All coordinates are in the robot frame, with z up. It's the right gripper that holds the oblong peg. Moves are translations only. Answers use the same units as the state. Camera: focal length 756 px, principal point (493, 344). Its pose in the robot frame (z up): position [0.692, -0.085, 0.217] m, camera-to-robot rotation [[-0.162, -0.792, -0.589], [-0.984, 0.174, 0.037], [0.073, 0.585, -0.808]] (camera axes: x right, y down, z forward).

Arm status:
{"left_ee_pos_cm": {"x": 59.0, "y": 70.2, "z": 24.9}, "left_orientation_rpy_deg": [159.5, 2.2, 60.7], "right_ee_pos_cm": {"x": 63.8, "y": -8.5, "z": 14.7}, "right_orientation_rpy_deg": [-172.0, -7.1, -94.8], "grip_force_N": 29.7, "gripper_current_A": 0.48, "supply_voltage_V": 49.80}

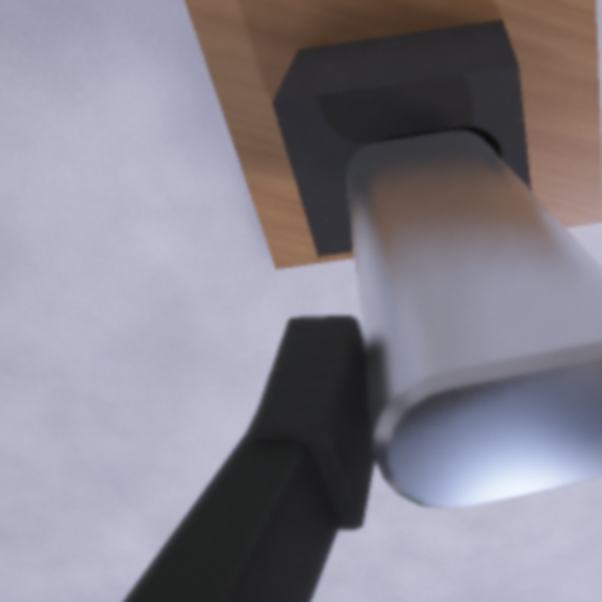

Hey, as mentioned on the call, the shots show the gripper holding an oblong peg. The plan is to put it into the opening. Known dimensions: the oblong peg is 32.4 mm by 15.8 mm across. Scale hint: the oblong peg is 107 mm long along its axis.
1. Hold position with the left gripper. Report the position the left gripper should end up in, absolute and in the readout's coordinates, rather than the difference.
{"x": 59.0, "y": 70.2, "z": 24.9}
